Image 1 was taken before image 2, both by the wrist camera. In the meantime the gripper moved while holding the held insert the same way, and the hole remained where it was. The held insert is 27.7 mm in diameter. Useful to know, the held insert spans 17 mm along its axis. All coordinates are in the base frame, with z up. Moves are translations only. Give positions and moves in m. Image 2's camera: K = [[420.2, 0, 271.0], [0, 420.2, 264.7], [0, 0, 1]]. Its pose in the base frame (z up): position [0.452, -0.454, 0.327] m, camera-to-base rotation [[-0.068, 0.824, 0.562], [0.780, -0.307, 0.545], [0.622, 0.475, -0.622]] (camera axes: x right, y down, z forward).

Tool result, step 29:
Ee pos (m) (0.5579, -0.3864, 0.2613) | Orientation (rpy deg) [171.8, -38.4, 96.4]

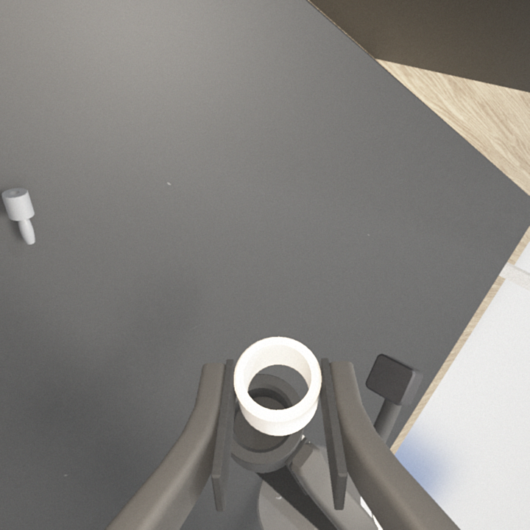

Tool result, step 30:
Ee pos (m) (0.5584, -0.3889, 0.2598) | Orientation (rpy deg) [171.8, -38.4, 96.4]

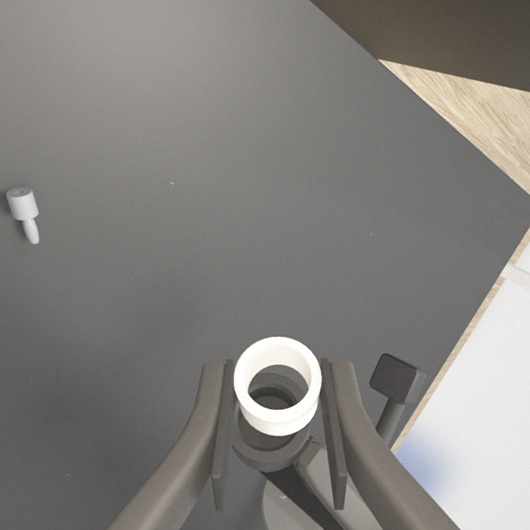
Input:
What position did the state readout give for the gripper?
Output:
(0.5584, -0.3889, 0.2598)

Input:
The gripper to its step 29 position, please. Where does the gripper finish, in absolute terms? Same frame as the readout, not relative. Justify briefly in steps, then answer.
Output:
Now at (0.5584, -0.3889, 0.2598)
Move by (-0.0005, 0.0025, 0.0015)
x: 0.5584 - 0.0005 = 0.5579
y: -0.3889 + 0.0025 = -0.3864
z: 0.2598 + 0.0015 = 0.2613
Final answer: (0.5579, -0.3864, 0.2613)
